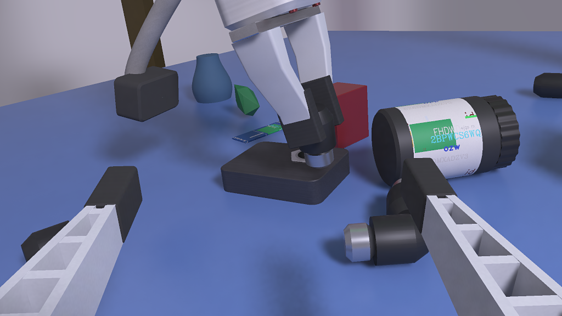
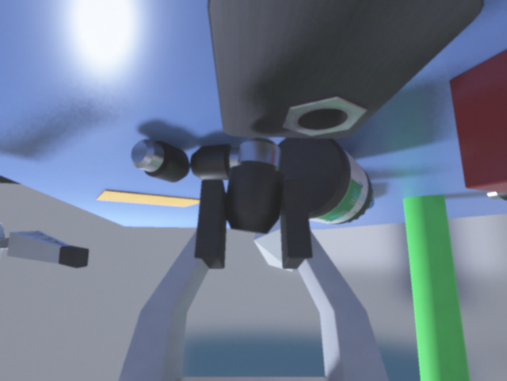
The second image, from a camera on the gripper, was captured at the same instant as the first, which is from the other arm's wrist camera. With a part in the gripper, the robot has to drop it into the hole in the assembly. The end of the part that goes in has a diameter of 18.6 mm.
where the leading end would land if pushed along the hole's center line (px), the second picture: [261, 135]

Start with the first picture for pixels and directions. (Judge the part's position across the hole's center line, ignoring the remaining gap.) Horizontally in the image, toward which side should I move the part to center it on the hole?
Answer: The left.

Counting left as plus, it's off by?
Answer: -5.5 mm

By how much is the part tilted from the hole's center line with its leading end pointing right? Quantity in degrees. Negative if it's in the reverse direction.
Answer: 3

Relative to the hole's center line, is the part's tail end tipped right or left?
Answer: left
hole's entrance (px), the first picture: [311, 154]
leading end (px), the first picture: [320, 163]
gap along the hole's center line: 3.5 mm
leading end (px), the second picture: [261, 143]
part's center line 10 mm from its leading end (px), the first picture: [318, 150]

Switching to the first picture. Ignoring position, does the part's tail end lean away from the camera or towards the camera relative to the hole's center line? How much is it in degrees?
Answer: towards, 8°

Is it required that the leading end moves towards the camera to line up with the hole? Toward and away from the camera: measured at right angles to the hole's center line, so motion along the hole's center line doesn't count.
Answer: no
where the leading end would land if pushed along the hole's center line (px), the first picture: [320, 168]
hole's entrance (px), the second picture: [322, 119]
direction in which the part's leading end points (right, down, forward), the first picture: [0.15, 0.87, 0.47]
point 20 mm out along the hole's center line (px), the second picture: [324, 169]

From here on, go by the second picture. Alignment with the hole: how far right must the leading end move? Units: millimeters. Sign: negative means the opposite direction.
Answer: 25.3

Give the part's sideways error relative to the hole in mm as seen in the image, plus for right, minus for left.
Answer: -25.3 mm
